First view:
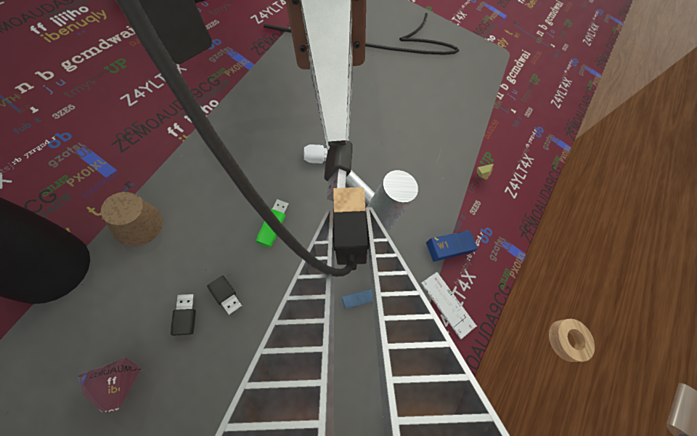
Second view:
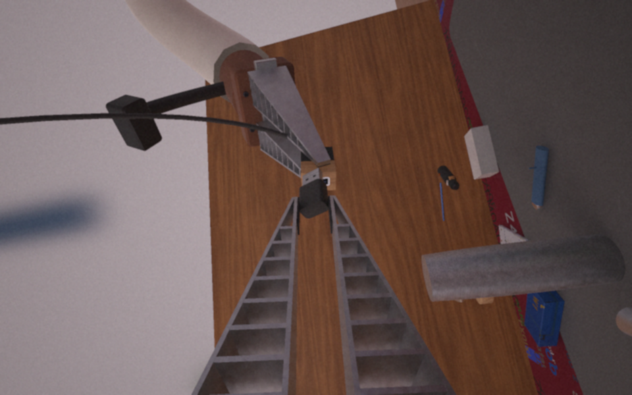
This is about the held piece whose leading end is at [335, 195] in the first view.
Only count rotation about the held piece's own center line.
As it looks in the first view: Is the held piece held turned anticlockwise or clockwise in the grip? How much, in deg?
Clockwise, 30°
